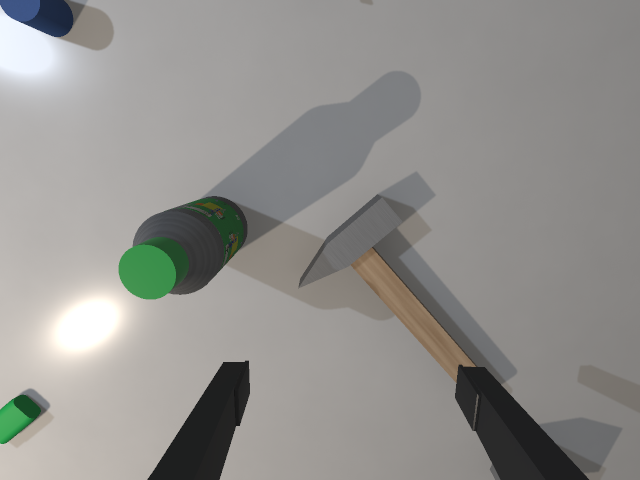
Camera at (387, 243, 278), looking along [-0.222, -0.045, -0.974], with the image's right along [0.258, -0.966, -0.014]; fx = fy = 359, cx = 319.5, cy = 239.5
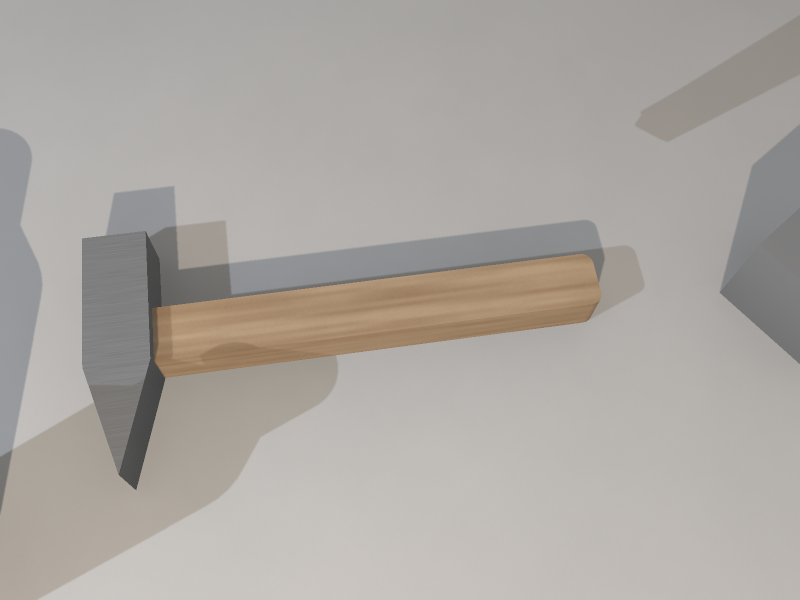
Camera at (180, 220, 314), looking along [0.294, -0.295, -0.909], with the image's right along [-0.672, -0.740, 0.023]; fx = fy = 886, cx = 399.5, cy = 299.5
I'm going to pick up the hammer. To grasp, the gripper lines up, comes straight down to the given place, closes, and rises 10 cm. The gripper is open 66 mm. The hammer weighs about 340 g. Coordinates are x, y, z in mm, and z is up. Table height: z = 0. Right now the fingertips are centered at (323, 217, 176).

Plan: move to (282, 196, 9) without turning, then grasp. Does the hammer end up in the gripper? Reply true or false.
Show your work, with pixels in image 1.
Open fingertips: (306, 301) and (389, 302)
Their height above the table: 9 mm
Way in: a finger hits the hammer at (391, 311).
Answer: false

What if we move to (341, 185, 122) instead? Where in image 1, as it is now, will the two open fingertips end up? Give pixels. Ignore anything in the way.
(350, 289) and (494, 291)

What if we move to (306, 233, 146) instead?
(217, 357) and (377, 361)
